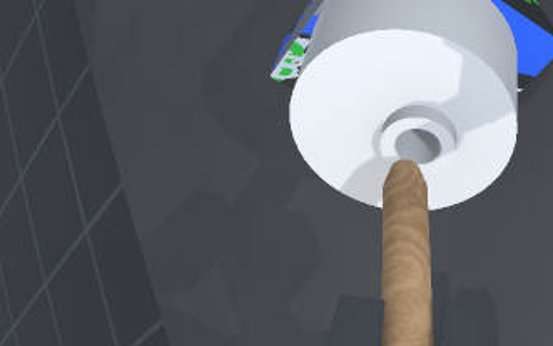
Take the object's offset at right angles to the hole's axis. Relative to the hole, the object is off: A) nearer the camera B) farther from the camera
B

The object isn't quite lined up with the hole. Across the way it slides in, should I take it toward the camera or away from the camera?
toward

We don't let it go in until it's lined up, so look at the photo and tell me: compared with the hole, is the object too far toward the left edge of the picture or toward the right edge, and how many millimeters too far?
Toward the left edge, 1.8 mm

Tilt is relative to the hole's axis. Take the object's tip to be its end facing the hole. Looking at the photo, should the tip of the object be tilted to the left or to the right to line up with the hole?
To the right.

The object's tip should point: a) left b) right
b
